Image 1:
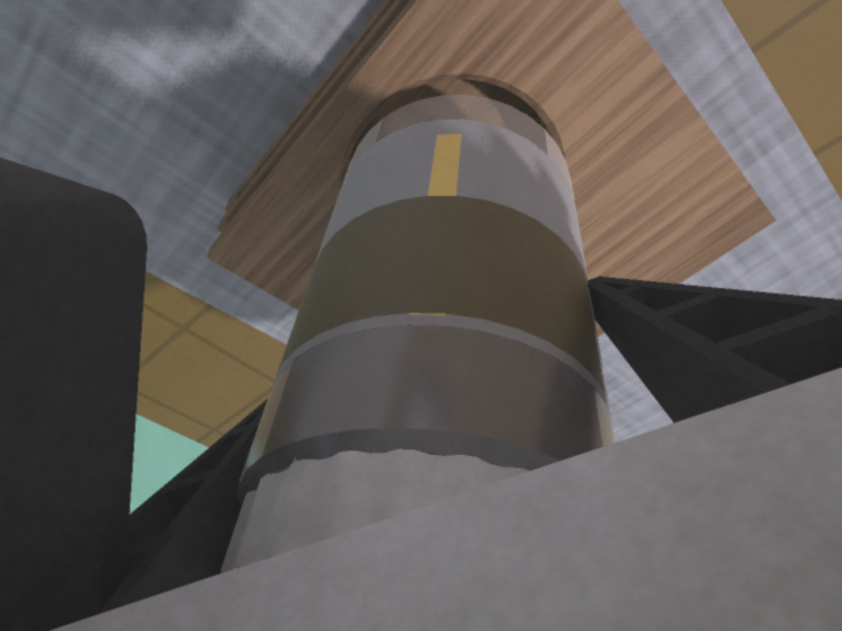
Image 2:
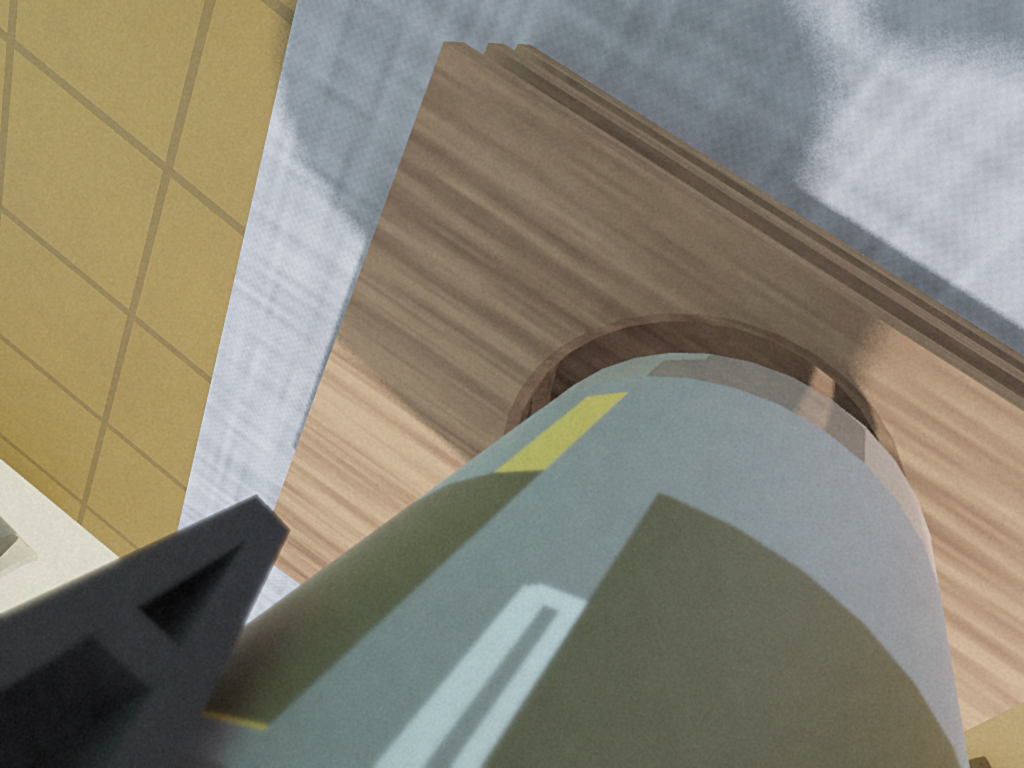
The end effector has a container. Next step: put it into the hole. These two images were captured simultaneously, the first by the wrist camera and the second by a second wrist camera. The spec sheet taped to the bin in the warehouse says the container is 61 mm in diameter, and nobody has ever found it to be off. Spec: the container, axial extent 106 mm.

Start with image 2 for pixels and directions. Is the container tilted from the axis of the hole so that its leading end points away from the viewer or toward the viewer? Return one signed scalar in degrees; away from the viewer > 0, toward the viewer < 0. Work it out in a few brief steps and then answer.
Leading end at [696, 543]
30 mm back along its center line: [636, 673]
If it were straight, that would be at [660, 708]
The difference has a component of 22.1 px toward the viewer
At about 5.86 px/mm, that's 22.1 / 5.86 = 3.8 mm
Its tail end leans asin(3.8 / 30) = 7° that way, so its leading end points away from the viewer
Final answer: 7
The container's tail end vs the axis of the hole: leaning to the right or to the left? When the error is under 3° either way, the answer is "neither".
Left
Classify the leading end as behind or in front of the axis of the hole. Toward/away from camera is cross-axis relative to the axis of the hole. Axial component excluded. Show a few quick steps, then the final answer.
Image 2: leading end at [696, 543], hole at [681, 498]
Image 1: leading end at [456, 199], hole at [453, 190]
Let g be the gap along the axis, d the offset away from image 2's camera, and s the offset to the right in image 2
s ≈ 3.9 mm
In image 2 it looks 5.9 mm out along the axis: 0.59 g + 0.81 d - 0.02 s = 5.9
In image 1 it looks 0.5 mm across the axis (right is positive): 0.85 d + 0.53 s = 0.5
Solving: g = 12.7 mm, d = -1.8 mm
Final answer: In front
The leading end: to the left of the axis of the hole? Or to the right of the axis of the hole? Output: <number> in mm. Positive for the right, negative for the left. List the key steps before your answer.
Leading end at [696, 543], hole at [681, 498]
Gap along the axis ≈ 12.7 mm
Pushed straight in, it lands at [706, 496]
Its miss has a component of 23.9 px to the right
Scale that way ≈ 6.13 px/mm
Offset = 23.9 / 6.13 = 3.9 mm
Final answer: 3.9
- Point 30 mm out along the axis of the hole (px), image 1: [465, 249]
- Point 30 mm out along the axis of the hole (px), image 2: [646, 626]
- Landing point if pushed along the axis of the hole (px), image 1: [452, 177]
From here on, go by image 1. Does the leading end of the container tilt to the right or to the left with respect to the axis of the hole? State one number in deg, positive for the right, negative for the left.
10
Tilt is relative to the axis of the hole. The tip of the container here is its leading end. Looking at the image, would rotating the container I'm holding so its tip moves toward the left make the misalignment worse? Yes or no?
No
